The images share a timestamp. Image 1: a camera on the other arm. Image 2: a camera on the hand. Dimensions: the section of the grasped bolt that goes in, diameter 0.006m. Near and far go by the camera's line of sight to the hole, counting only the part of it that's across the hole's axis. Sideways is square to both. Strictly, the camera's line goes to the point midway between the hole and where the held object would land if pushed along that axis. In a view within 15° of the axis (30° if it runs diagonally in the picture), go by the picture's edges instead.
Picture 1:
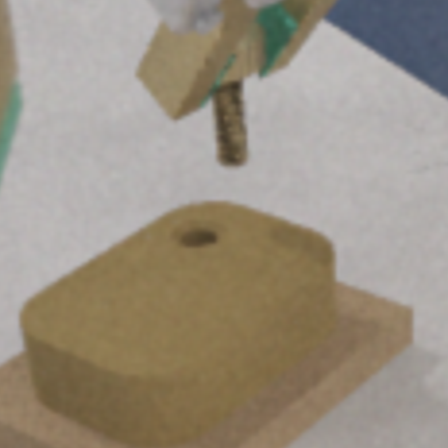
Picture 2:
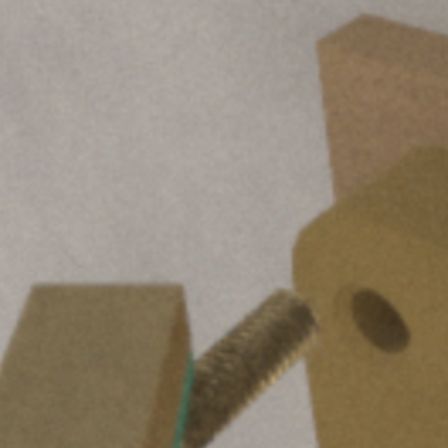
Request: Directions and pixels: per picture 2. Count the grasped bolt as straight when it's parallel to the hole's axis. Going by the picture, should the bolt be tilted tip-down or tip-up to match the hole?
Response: tip-down

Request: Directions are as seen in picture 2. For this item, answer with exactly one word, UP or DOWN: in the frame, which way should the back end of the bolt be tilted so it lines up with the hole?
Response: UP

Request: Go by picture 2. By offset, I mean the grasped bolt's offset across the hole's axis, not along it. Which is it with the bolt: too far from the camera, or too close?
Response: Too close to the camera, 8.1 mm.
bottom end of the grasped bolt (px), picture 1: (232, 160)
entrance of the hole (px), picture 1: (198, 232)
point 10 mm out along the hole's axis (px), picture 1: (192, 183)
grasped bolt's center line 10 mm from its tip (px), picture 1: (228, 110)
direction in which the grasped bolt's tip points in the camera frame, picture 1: [0.03, 0.74, 0.67]
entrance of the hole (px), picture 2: (371, 329)
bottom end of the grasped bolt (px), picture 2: (298, 315)
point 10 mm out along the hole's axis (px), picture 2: (304, 384)
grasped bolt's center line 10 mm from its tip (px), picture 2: (221, 384)
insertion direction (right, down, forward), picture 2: [0.61, -0.54, 0.58]
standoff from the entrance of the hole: 11.0 mm
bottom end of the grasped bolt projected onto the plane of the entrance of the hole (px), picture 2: (377, 254)
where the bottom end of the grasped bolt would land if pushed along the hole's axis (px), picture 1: (237, 214)
